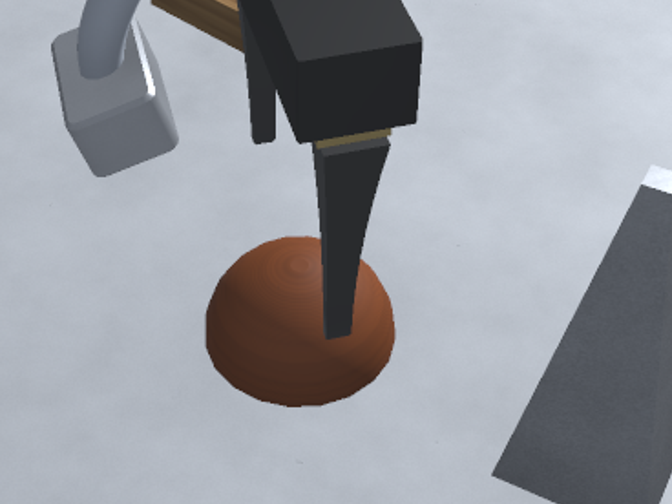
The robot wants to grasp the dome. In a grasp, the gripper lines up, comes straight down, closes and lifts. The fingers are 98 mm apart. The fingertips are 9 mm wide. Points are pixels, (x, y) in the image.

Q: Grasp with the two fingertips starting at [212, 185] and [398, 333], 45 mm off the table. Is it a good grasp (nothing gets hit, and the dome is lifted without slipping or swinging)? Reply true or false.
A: false
